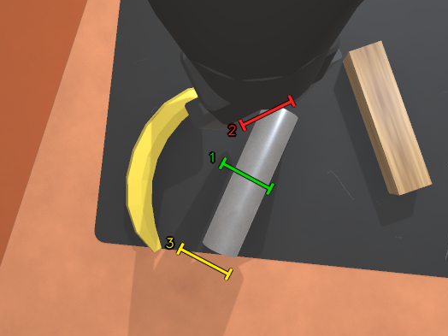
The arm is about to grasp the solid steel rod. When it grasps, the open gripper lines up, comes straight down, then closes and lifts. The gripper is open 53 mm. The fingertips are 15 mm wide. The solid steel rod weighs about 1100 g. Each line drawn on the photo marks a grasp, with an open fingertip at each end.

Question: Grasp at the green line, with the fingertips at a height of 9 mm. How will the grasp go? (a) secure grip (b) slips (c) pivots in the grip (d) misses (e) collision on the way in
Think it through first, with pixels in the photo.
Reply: Open fingertips: (222, 163) and (270, 188)
Way in: clear.
The fingers overlap it by 27 mm from their tips.
Width at the pads: 36 mm
Once gripped, the pads press on it head-on.
Weight: about 1100 g
Center of mass: (250, 179), 1 mm horizontally from the middle of where it's gripped
The pads can hold that.
Answer: a
